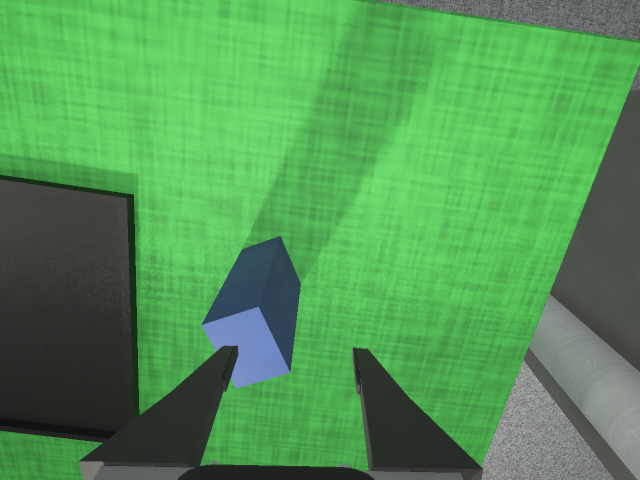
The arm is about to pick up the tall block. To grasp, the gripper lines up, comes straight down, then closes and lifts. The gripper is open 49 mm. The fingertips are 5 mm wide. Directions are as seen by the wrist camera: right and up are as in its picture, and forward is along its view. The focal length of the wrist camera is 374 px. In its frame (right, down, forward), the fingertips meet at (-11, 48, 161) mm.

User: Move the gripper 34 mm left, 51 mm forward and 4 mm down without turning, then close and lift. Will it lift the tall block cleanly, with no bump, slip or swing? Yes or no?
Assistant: Yes

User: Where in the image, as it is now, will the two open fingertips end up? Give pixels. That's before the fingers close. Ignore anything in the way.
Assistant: (196, 329) and (283, 331)

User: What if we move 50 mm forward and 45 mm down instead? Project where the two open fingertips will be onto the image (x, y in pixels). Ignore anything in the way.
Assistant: (257, 404) and (344, 406)

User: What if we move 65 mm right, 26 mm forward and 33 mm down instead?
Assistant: (380, 399) and (479, 401)
